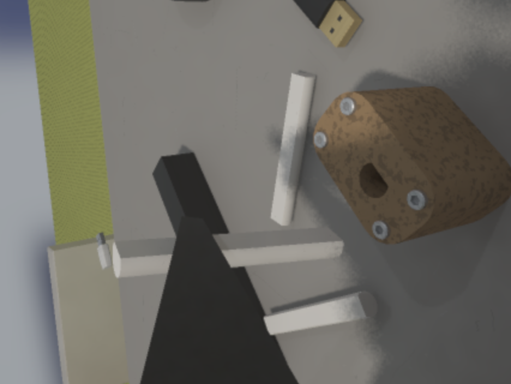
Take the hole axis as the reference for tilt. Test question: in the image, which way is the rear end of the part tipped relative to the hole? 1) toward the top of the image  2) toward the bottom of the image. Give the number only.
1
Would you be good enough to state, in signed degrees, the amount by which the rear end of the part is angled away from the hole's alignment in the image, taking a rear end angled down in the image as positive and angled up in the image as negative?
-7.6°
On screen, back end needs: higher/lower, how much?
Lower, 7.6°
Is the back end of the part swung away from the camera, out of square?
Yes
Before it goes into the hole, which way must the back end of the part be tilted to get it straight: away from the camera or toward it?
The back end must be tilted 5.9° toward the camera.
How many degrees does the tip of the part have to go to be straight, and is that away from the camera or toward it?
5.9°, away from the camera
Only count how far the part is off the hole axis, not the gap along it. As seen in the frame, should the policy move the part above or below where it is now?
Above
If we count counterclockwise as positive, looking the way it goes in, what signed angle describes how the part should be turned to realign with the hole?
-29.3°
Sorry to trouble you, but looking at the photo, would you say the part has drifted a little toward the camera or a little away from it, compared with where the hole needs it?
away
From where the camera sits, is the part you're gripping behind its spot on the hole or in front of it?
Behind
